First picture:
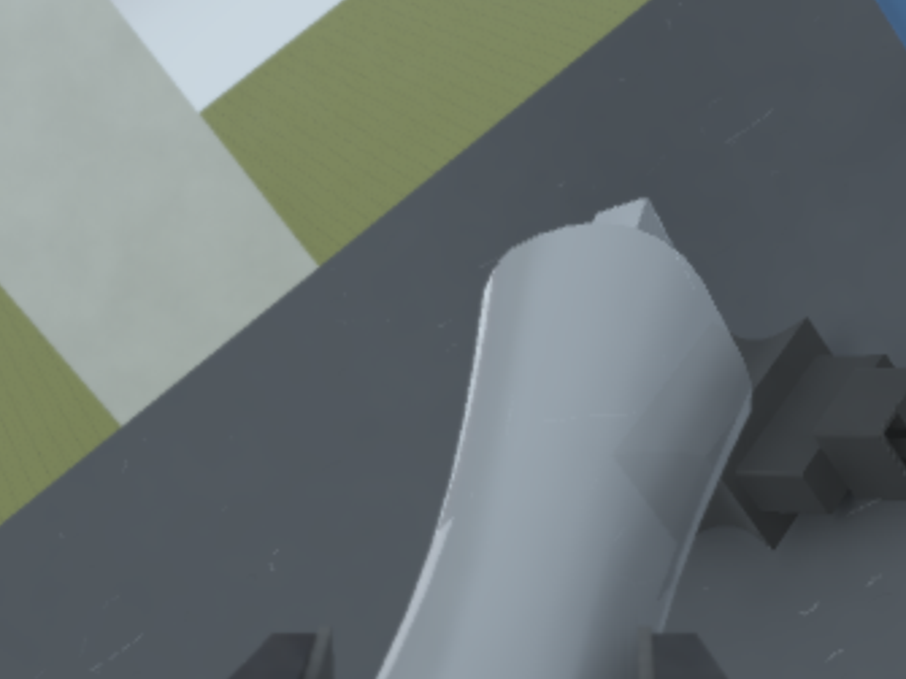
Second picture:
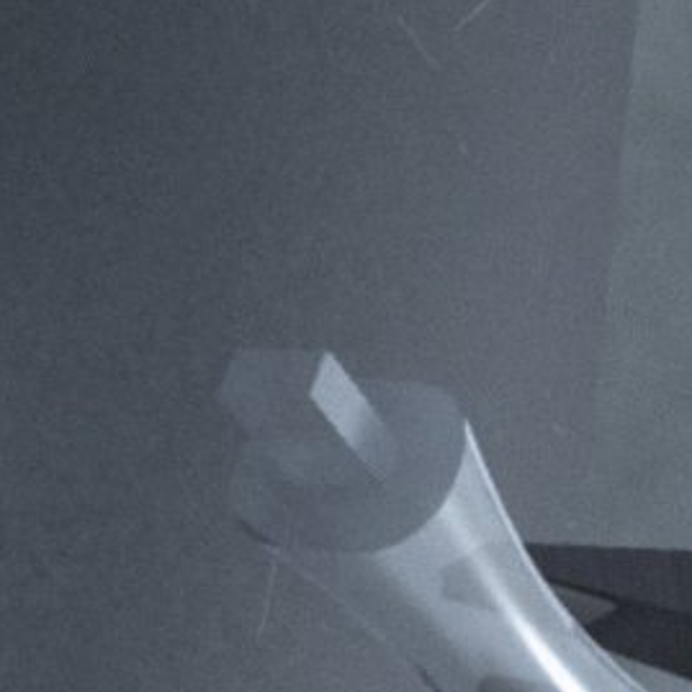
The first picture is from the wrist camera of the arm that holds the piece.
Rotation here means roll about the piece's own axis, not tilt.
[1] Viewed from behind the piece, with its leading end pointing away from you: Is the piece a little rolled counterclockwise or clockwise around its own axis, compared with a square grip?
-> Counterclockwise
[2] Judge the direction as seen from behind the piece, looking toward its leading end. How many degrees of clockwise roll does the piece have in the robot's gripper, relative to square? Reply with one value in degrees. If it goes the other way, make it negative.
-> -26
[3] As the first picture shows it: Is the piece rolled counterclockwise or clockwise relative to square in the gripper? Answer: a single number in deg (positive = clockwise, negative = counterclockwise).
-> -26
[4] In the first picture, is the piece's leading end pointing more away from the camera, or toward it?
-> Away
